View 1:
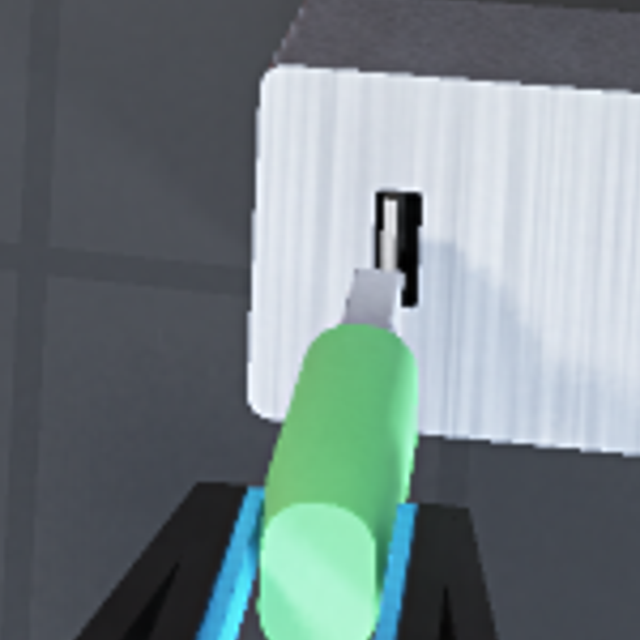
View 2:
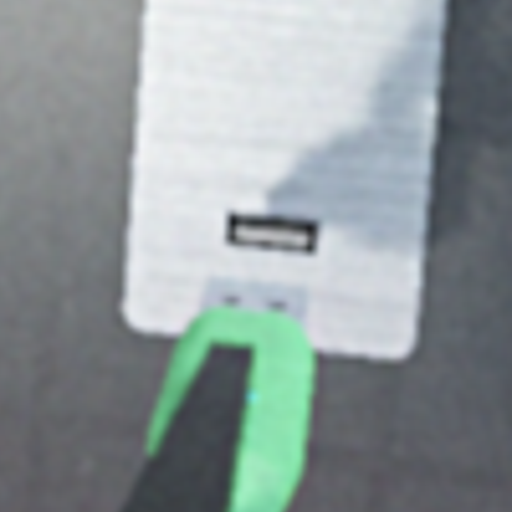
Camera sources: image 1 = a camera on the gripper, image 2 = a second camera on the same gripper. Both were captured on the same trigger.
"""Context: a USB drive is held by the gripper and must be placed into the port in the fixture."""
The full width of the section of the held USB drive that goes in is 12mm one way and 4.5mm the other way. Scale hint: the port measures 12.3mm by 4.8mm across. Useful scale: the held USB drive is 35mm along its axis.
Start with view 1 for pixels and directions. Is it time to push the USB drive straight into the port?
Yes. It's lined up and straight, so guide it straight in.
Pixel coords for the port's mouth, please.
(396, 249)
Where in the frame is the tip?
(375, 330)
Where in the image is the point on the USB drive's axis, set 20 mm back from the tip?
(346, 456)
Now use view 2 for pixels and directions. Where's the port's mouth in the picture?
(271, 233)
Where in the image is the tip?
(257, 297)
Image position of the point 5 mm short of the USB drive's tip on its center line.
(253, 319)
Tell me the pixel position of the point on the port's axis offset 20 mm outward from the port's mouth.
(255, 310)
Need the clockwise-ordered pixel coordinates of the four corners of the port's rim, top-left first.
(226, 210), (320, 220), (317, 256), (223, 245)
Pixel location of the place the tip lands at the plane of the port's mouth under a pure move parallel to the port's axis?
(271, 234)
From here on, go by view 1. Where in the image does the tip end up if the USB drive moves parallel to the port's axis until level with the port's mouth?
(395, 248)
